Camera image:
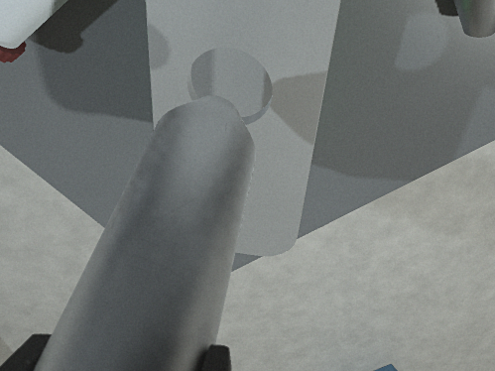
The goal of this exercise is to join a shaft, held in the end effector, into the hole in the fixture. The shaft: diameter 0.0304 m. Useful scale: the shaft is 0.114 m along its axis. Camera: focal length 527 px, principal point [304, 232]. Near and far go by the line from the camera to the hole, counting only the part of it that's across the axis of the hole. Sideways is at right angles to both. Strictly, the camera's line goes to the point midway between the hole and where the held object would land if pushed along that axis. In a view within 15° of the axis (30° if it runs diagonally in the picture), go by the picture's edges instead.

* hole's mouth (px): [229, 89]
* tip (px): [215, 118]
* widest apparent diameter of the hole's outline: 88 px
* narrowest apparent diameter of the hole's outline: 75 px
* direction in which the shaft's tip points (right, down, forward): [0.06, -0.68, 0.73]
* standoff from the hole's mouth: 27.7 mm
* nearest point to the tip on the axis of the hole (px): [216, 129]
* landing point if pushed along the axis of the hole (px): [229, 78]
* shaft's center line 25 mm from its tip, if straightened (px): [199, 163]

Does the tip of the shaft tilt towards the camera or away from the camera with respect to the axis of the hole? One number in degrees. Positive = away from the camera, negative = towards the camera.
0

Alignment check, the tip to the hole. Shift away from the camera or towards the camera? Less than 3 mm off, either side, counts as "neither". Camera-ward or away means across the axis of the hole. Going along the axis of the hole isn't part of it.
away
